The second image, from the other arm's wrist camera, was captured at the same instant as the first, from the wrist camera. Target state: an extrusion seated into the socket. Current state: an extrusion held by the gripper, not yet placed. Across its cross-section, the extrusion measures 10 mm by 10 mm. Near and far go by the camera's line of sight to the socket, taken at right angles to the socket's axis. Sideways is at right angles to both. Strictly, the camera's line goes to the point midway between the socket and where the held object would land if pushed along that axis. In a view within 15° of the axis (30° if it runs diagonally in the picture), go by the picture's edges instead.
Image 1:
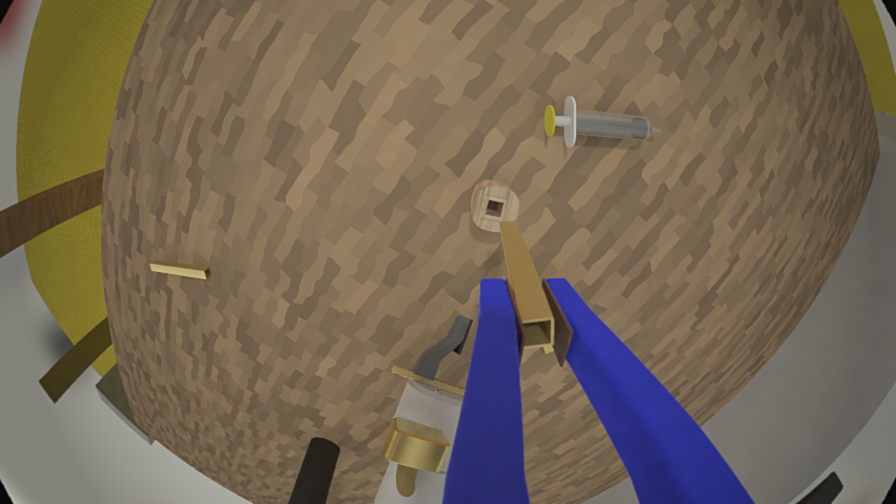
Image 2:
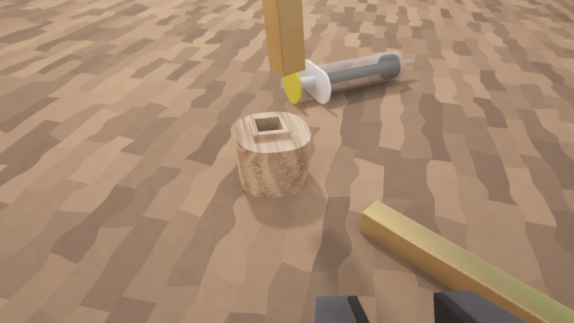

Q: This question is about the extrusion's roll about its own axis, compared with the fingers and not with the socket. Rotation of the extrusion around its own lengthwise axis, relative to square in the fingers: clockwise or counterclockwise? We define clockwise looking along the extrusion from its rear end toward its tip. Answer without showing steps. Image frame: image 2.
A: Counterclockwise
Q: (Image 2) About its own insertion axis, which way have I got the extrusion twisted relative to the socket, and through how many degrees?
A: Counterclockwise, through 20 degrees.
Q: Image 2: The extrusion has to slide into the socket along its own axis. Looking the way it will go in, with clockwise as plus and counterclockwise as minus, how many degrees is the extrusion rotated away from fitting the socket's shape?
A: -20°
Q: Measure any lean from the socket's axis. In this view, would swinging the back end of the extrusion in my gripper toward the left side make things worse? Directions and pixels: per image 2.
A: Yes
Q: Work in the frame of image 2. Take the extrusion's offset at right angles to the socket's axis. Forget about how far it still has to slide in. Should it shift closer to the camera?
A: No
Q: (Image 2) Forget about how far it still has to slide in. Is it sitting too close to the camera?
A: Yes
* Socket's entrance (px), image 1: [494, 208]
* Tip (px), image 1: [508, 229]
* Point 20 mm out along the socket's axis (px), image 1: [498, 217]
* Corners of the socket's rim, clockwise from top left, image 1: [488, 199], [504, 202], [500, 217], [485, 214]
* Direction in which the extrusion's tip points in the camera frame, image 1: [0.10, -0.35, 0.93]
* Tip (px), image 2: [287, 69]
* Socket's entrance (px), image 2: [268, 123]
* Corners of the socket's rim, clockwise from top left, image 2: [254, 118], [278, 116], [283, 129], [258, 131]
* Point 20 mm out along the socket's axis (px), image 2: [268, 79]
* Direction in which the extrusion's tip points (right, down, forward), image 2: [0.08, 0.80, 0.59]
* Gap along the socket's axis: 25.3 mm
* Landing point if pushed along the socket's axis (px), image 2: [286, 127]
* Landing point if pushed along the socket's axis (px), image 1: [502, 216]
